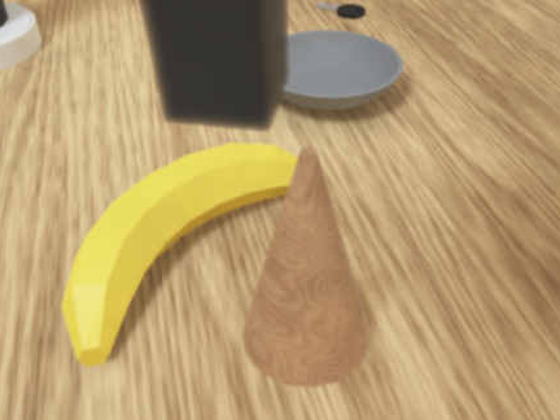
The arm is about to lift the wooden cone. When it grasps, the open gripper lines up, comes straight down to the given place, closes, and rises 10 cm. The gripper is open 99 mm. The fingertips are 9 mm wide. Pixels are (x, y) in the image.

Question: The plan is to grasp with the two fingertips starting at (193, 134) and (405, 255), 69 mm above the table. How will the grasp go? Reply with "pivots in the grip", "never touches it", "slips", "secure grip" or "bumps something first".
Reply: secure grip
